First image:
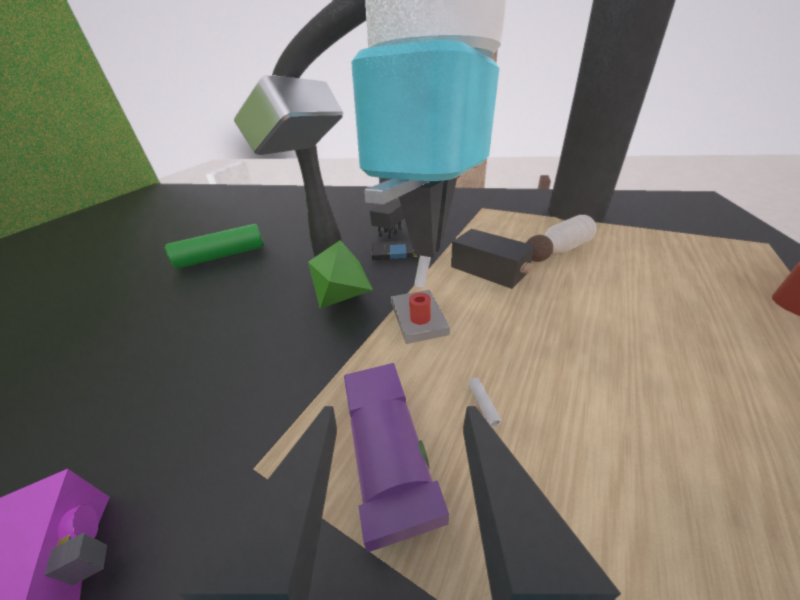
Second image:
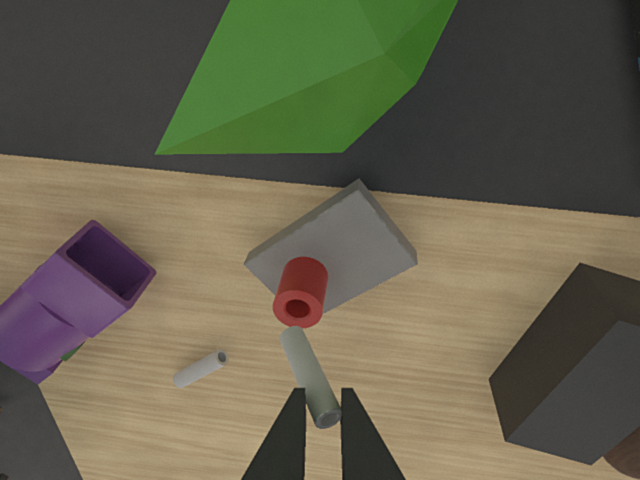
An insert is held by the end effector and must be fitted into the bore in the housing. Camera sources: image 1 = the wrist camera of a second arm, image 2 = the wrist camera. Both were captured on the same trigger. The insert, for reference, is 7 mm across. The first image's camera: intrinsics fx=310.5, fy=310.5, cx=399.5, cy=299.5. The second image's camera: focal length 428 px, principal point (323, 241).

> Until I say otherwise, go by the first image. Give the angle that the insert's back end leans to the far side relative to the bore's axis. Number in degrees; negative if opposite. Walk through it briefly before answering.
If it were straight, the insert would be seen about 56° from end-on
It's seen about 81° from end-on
Its back end leans 81 - 56 = 25° to the far side, so its tip points to the near side
=> 25
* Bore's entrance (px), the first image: (419, 298)
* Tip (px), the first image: (419, 286)
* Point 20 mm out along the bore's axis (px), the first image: (419, 273)
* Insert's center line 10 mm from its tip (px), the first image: (422, 271)
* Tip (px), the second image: (291, 335)
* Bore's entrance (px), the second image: (297, 310)
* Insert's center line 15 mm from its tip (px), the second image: (310, 377)
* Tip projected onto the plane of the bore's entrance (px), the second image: (297, 309)
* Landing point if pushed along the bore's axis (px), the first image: (419, 298)
